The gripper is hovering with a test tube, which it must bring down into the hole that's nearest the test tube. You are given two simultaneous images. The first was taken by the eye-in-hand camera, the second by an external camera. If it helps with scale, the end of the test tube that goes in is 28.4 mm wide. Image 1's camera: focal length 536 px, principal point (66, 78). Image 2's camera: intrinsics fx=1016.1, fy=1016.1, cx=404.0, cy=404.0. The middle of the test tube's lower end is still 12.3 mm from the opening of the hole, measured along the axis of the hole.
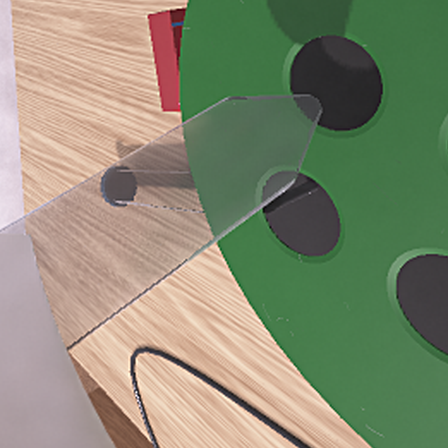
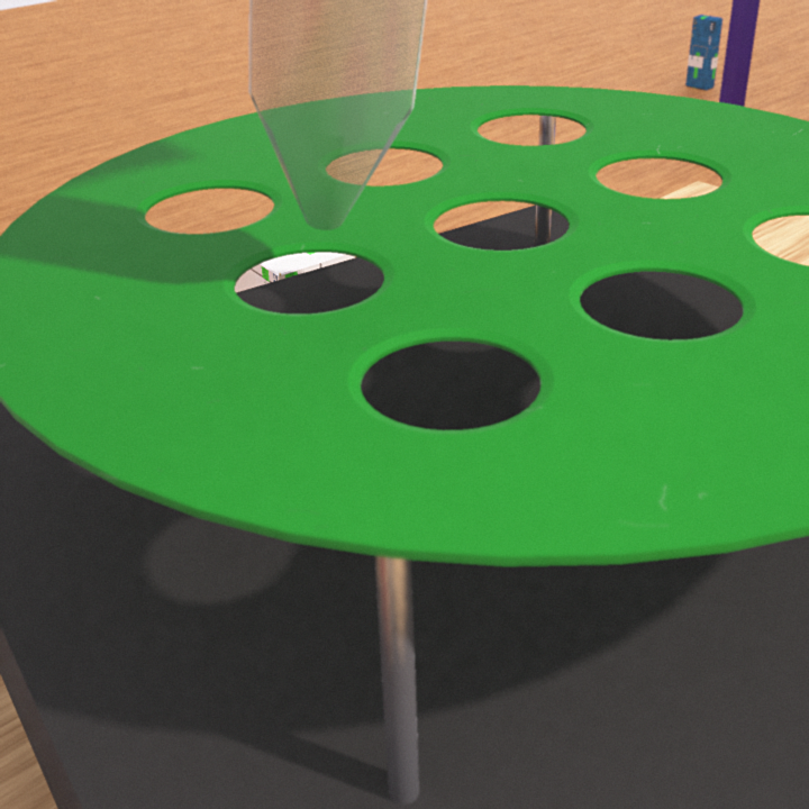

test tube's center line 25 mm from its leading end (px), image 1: (253, 143)

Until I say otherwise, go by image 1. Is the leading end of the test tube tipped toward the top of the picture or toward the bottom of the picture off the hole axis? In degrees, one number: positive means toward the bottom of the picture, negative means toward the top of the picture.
-11
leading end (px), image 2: (324, 219)
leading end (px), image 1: (310, 105)
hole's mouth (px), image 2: (309, 276)
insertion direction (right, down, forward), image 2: [0.03, 0.84, 0.54]
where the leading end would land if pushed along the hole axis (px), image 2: (328, 279)

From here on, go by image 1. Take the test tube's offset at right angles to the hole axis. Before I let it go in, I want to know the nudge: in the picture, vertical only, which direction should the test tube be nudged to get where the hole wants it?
Up

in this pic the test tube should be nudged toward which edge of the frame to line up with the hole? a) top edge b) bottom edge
a
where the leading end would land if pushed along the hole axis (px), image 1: (335, 97)
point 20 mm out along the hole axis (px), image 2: (300, 178)

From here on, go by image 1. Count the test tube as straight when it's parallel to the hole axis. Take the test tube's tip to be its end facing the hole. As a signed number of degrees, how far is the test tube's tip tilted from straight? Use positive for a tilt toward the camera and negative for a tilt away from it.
+8°

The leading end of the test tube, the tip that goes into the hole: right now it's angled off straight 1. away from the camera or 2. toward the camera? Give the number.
2
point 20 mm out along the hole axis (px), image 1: (290, 96)
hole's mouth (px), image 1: (330, 84)
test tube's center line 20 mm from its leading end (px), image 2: (330, 122)
